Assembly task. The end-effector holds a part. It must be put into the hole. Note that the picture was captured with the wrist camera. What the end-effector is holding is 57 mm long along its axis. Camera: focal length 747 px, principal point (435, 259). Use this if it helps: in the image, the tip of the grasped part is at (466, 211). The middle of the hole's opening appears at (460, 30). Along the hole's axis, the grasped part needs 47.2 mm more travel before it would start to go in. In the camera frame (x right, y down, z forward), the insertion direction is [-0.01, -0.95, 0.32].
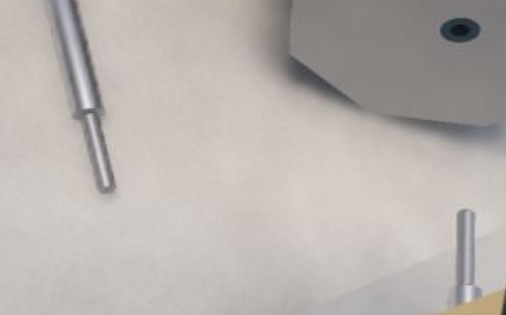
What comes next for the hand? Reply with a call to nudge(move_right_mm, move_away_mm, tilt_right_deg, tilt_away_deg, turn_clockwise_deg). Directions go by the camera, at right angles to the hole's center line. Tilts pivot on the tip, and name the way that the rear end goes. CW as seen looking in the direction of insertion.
nudge(-0.4, 0.5, 2, 1, 0)
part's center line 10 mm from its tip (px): (465, 254)
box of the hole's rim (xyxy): [450, 24, 469, 36]
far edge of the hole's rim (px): (460, 36)
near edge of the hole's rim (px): (460, 24)
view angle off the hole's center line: 54°
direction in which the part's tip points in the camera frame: [0.03, -0.94, 0.33]
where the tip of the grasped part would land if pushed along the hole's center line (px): (461, 29)
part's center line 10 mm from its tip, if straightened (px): (467, 254)
